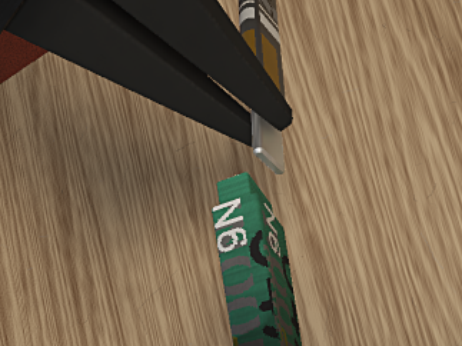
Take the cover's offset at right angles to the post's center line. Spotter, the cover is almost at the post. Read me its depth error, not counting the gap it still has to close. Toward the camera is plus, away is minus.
+7.5 mm
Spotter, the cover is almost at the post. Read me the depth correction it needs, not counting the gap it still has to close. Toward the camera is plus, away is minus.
-7.5 mm
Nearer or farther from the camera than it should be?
nearer
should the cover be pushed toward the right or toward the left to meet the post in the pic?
toward the right
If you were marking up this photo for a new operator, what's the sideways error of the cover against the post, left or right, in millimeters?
Left, 7.3 mm
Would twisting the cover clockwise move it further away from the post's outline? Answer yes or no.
Yes
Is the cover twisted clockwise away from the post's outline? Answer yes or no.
Yes
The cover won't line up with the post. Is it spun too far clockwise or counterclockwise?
It's spun 15° too far clockwise.
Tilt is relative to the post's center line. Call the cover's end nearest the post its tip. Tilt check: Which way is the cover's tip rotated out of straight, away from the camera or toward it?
The tip is rotated 7° toward the camera.
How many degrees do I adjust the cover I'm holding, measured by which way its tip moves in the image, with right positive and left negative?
5°
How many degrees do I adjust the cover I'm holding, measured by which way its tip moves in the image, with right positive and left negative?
5°
